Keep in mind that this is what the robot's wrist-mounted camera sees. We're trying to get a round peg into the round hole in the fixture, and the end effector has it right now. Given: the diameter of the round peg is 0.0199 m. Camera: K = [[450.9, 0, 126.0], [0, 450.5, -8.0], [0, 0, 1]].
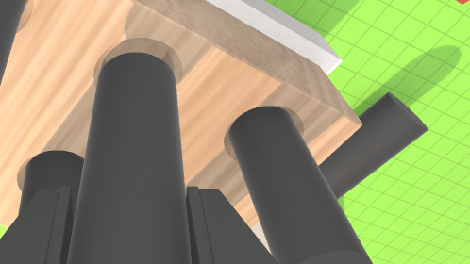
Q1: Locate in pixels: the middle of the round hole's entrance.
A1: (138, 75)

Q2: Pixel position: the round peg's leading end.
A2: (136, 85)

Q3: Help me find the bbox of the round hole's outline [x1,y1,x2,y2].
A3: [101, 44, 175, 104]

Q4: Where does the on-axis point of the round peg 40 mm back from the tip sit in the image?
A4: (130, 230)

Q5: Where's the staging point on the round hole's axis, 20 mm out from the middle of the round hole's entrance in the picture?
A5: (145, 127)

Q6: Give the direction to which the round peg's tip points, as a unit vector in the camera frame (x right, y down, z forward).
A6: [0.05, -0.44, 0.90]

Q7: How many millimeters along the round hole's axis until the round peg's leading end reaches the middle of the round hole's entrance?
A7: 9.1 mm

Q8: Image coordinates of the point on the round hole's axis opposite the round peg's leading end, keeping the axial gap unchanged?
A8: (141, 97)

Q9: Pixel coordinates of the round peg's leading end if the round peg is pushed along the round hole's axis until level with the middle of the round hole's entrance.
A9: (133, 63)

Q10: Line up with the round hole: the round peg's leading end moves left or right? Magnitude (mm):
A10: Right, 0.8 mm

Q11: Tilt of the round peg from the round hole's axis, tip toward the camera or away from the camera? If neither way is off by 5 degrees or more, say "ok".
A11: ok

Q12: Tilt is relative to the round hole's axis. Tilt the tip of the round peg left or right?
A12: Left

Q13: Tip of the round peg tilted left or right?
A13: Right

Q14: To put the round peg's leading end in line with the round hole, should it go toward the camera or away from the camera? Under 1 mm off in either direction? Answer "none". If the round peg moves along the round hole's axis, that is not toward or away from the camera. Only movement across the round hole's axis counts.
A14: Away

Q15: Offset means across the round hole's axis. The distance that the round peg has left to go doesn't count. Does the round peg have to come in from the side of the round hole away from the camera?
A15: No

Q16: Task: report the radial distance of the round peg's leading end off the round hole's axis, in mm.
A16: 4.1 mm
